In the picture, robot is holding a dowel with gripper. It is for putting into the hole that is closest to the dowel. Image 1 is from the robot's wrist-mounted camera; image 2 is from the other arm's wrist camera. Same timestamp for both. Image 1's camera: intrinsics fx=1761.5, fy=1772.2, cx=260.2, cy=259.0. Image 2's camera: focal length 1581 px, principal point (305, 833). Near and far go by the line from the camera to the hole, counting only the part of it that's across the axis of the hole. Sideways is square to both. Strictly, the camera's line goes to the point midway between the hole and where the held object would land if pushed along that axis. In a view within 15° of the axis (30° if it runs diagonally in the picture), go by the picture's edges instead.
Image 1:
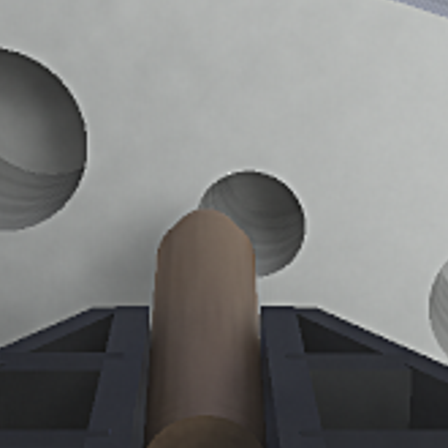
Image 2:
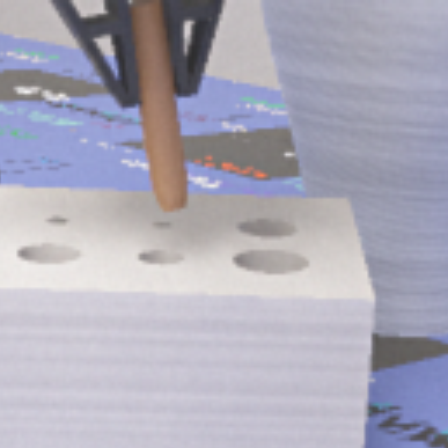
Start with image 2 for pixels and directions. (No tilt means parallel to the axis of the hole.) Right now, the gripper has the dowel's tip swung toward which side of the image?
Right

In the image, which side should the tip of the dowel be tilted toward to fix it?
Left

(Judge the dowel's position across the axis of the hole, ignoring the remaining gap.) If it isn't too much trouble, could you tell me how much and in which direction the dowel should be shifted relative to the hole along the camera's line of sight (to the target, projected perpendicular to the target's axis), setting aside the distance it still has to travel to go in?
1.1 mm away from the camera

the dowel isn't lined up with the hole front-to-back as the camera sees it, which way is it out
forward, toward the camera

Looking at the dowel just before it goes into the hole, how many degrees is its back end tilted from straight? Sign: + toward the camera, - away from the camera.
-2°

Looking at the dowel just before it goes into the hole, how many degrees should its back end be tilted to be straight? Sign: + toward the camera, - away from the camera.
+2°

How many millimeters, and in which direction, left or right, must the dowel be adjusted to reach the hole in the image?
2.4 mm, left

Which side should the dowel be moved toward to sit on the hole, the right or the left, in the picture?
left
